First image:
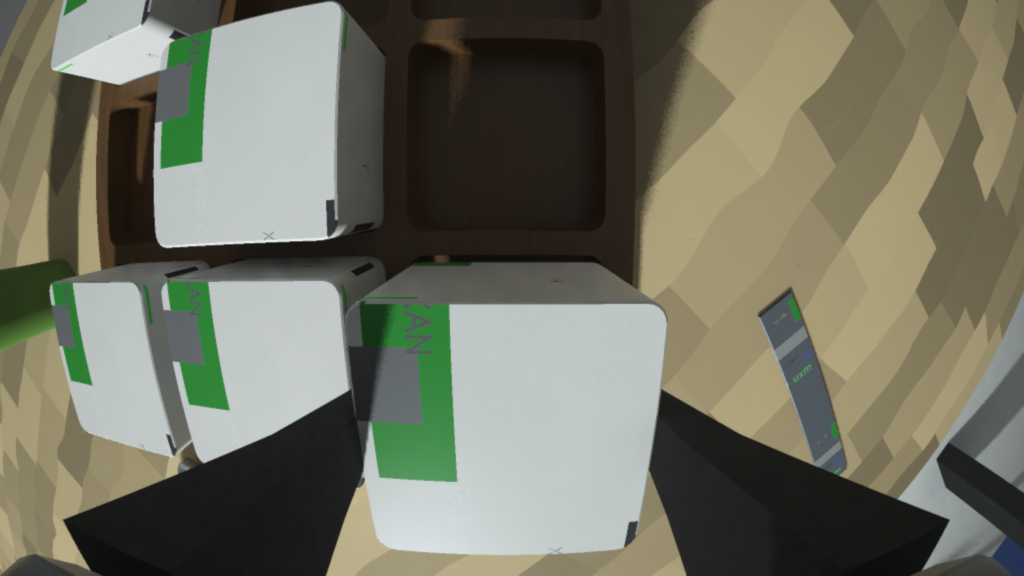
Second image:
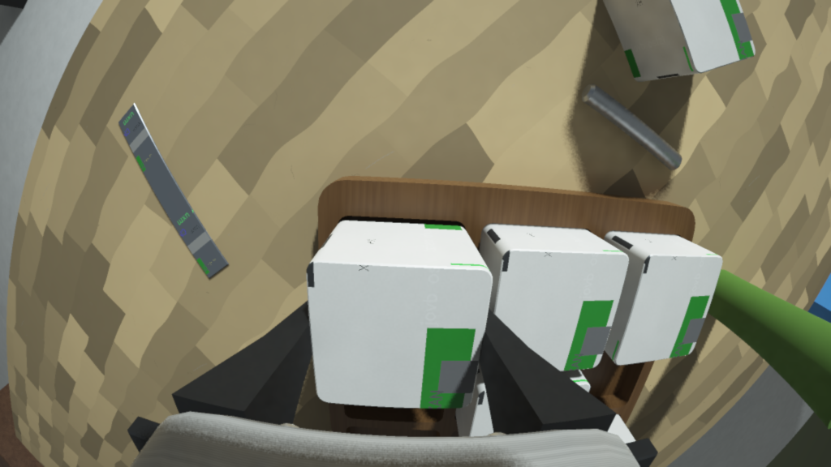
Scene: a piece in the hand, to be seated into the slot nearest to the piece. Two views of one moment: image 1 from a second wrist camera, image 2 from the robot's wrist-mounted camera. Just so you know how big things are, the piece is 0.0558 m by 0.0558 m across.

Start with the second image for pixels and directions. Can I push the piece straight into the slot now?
Yes. It's lined up and straight, so push it straight in.
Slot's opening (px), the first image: (506, 350)
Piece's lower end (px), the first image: (506, 359)
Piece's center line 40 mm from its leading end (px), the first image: (506, 427)
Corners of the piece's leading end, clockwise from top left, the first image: (405, 262), (607, 262), (595, 440), (417, 440)
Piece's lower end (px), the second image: (399, 283)
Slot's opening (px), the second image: (399, 278)
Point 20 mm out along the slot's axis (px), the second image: (398, 297)
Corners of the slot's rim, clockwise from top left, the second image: (337, 215), (467, 221), (454, 333), (339, 327)
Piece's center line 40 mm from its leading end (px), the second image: (397, 331)
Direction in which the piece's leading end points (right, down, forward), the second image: [-0.01, -0.27, 0.96]
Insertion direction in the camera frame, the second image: [-0.01, -0.27, 0.96]
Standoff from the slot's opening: 6.8 mm
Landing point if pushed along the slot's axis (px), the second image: (399, 277)
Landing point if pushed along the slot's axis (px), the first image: (506, 351)

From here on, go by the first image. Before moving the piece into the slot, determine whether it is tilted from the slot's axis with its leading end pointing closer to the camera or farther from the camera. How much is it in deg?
0°

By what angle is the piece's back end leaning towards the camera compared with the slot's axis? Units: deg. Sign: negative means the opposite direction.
0
